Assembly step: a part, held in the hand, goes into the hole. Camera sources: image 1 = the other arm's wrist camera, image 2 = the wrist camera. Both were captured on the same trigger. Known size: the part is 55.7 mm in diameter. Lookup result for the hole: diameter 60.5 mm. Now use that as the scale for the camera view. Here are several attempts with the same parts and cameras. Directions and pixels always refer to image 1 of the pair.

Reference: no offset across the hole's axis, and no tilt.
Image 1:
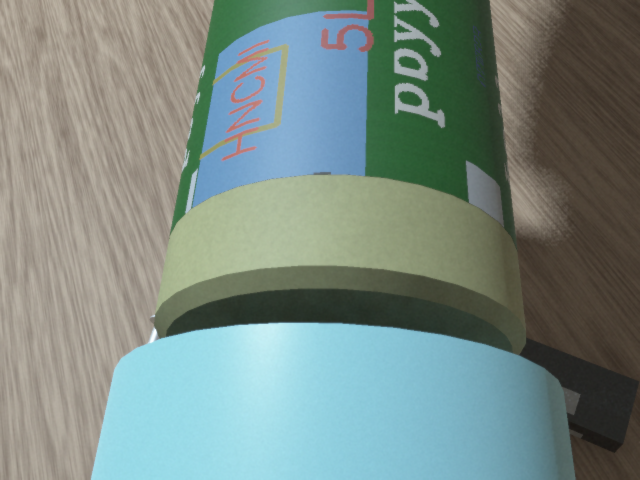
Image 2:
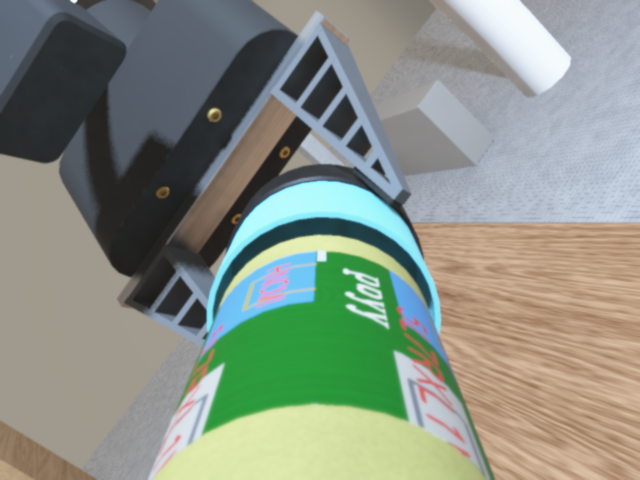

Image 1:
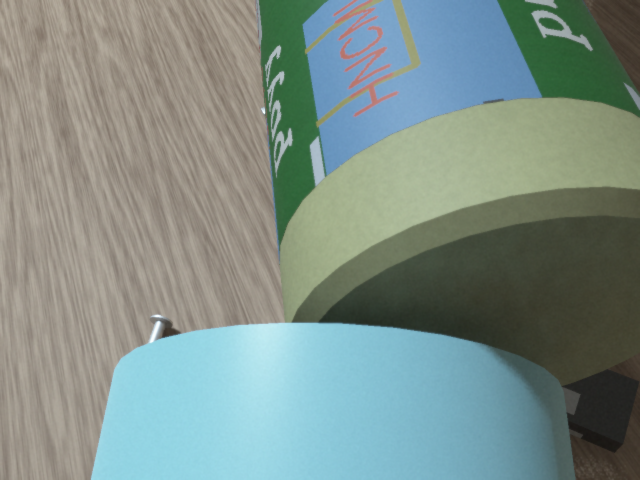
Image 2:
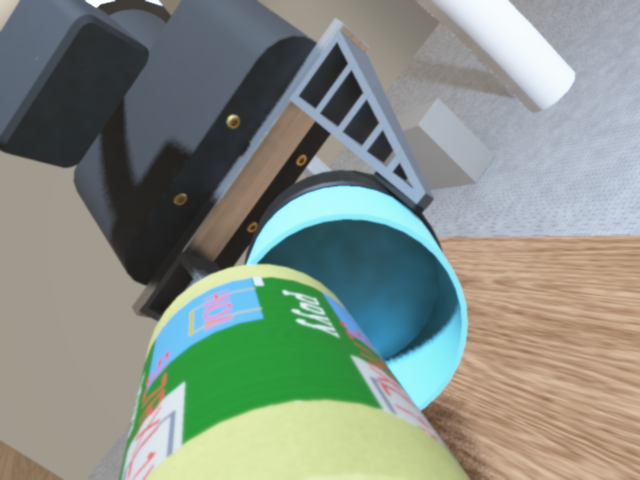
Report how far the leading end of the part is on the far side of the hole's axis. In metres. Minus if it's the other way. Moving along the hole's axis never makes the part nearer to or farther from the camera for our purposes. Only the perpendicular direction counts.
-0.0116

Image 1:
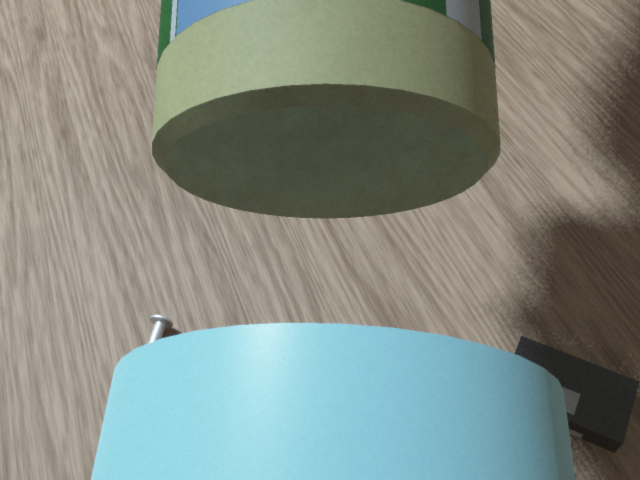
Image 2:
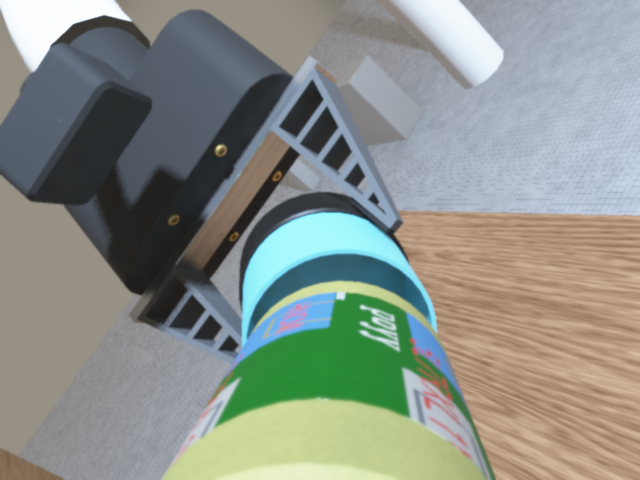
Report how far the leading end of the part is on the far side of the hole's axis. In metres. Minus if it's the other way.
-0.0073
